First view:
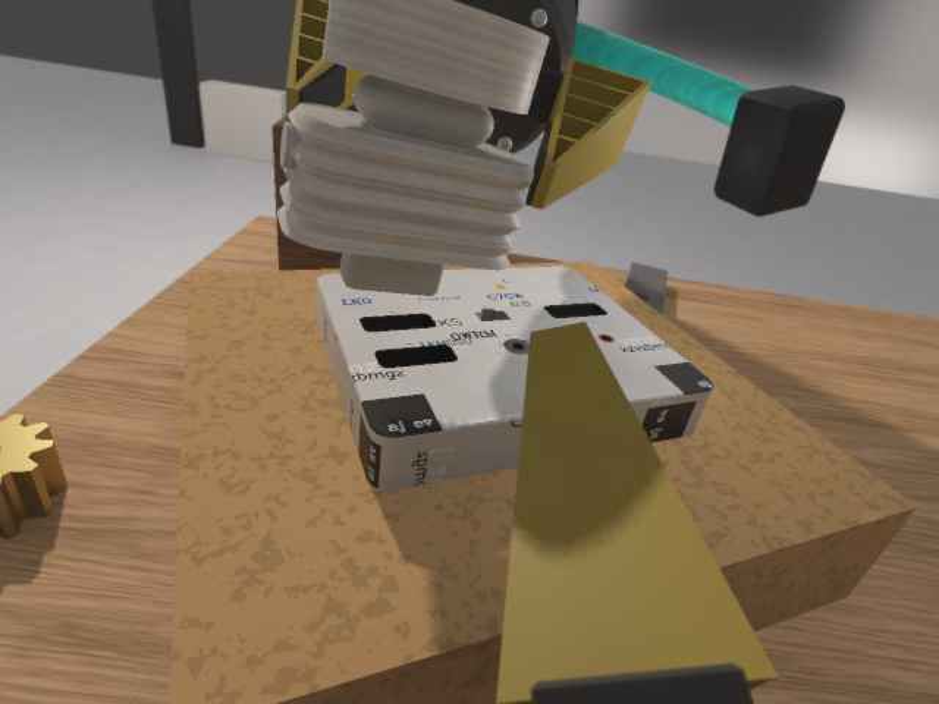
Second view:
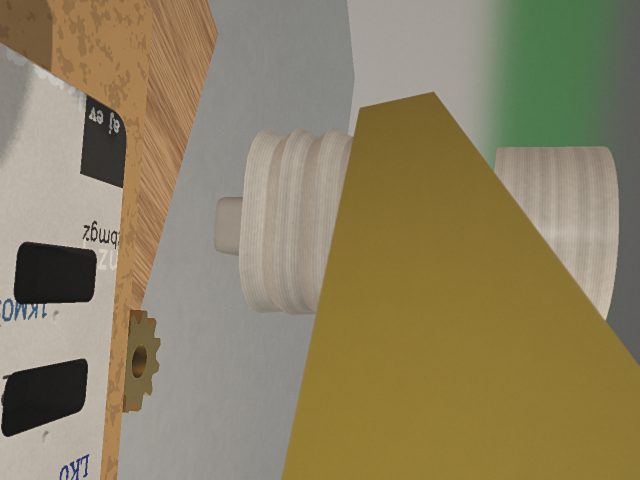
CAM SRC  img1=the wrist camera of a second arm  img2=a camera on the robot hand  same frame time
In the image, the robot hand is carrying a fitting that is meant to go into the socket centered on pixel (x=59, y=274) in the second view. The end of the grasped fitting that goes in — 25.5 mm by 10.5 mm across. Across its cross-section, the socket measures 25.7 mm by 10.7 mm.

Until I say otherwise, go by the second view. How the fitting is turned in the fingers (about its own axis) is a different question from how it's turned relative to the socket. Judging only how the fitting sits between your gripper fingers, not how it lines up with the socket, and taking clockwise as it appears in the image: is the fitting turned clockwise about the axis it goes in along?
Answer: No

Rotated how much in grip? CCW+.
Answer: +29°

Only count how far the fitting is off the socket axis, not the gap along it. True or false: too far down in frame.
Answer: False

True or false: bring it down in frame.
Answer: True

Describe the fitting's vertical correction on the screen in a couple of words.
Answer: Move it down

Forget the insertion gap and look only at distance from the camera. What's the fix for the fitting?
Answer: Move it toward the camera.

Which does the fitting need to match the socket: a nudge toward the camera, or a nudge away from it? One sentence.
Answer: It needs a nudge toward the camera.

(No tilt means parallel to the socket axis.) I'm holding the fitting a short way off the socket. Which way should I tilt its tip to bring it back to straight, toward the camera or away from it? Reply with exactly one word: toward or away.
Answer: toward

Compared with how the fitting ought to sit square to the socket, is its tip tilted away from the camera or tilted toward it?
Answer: Away from the camera

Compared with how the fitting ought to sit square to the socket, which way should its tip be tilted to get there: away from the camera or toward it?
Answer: Toward it
